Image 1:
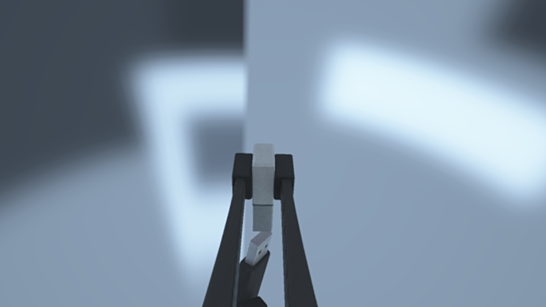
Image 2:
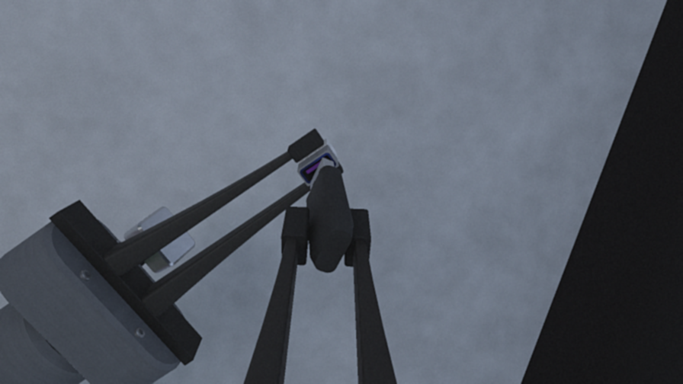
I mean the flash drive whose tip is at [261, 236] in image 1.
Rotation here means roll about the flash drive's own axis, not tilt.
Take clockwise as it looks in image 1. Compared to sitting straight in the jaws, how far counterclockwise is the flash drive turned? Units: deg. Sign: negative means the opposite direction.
22.7
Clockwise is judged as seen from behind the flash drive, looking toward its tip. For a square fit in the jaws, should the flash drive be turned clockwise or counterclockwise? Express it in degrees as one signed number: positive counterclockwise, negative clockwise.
22.7
